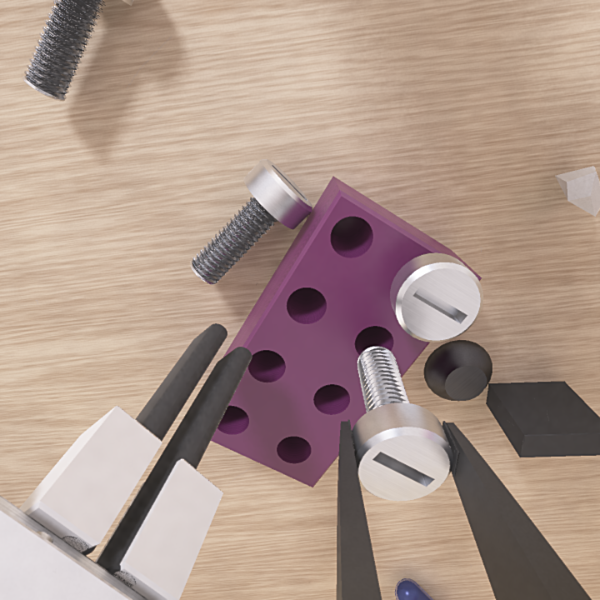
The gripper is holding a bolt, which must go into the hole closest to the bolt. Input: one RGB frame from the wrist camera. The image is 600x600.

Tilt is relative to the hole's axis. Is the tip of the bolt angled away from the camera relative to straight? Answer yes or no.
no
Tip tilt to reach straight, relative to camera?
3° away from the camera.
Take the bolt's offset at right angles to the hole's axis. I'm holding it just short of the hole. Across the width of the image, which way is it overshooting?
To the left.
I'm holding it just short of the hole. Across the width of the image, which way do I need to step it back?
To the right.
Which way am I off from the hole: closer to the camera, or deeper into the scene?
Deeper into the scene.
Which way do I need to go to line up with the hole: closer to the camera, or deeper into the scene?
Closer to the camera.
